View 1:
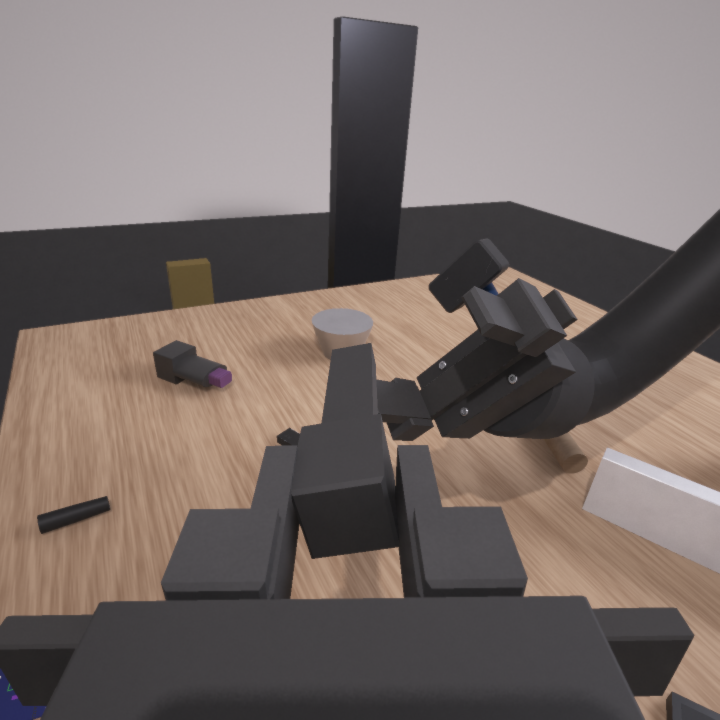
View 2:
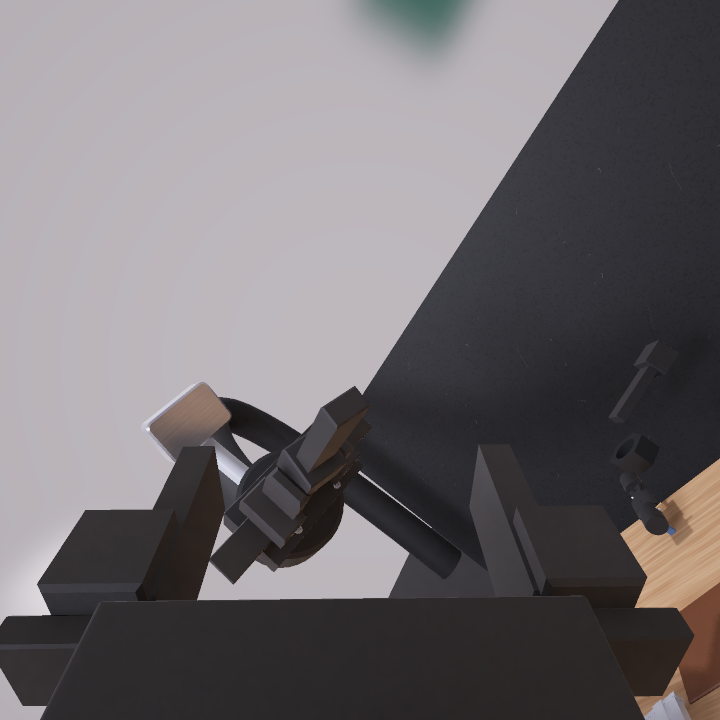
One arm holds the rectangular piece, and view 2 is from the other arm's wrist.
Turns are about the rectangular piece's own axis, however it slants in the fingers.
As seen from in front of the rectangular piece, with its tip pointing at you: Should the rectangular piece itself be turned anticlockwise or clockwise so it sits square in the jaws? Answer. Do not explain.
anticlockwise

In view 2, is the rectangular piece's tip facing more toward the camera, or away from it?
toward

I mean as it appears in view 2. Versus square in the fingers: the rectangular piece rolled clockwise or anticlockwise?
clockwise

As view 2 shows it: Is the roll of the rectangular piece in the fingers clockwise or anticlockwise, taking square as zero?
clockwise

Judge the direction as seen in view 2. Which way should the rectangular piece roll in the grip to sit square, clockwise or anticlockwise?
anticlockwise
